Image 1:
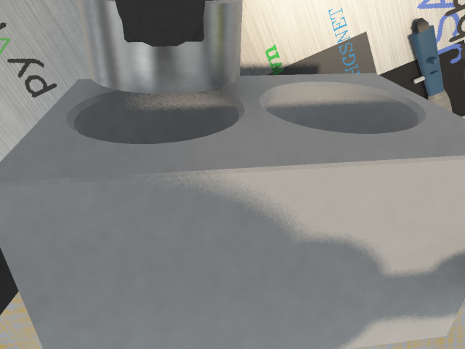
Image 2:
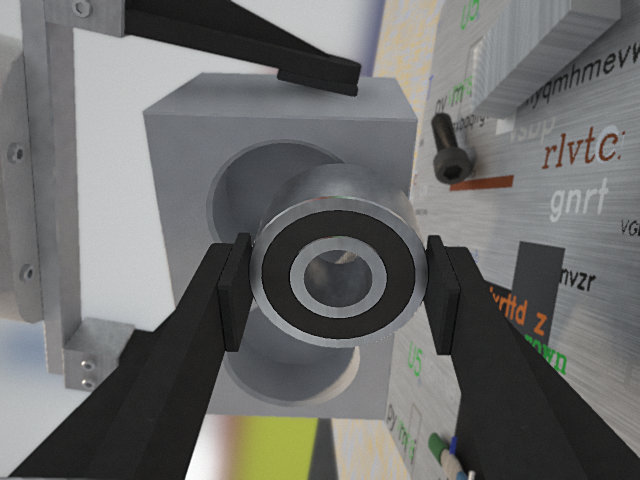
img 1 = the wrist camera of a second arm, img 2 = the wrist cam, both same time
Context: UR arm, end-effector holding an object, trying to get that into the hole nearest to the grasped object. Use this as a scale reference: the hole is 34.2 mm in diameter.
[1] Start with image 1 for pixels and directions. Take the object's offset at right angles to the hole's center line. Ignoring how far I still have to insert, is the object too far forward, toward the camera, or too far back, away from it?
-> It's too far back.
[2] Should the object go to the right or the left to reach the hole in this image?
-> The left
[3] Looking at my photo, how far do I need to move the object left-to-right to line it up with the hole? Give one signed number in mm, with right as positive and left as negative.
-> -2.6 mm
